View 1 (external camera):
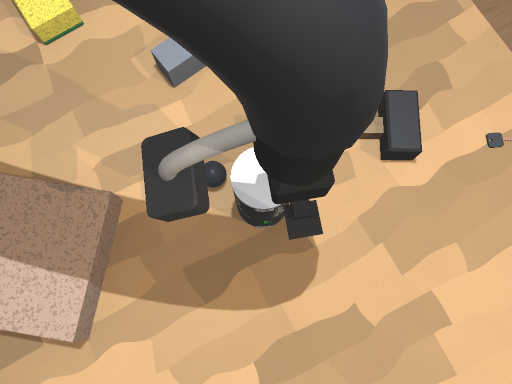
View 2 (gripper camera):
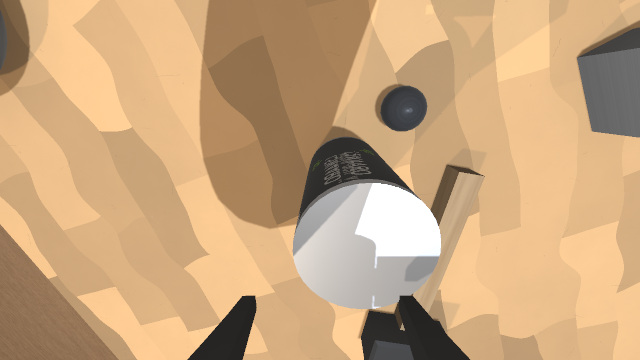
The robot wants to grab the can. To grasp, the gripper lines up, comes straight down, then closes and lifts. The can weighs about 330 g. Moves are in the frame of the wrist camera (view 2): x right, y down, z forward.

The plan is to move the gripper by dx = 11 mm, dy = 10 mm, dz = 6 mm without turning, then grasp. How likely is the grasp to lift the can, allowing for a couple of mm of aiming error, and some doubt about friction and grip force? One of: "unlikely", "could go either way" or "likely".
unlikely

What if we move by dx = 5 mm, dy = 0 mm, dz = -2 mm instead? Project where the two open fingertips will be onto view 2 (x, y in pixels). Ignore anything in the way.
[267, 303] and [412, 303]

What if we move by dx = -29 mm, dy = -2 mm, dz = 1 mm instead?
[192, 296] and [333, 296]

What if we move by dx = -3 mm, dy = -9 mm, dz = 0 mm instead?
[248, 280] and [391, 280]

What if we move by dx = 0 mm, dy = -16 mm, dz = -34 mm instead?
[226, 305] and [436, 305]
